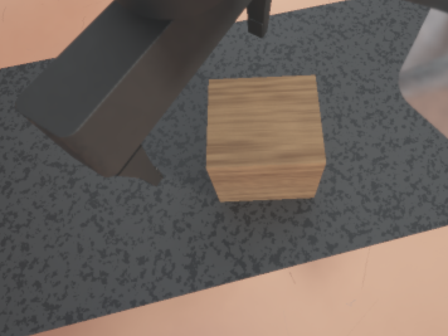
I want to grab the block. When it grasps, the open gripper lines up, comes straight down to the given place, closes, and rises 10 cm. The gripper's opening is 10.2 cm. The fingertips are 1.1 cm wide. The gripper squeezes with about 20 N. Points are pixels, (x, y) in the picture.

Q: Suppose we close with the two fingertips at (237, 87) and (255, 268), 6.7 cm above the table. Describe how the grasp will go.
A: A finger hits the block on the way in.
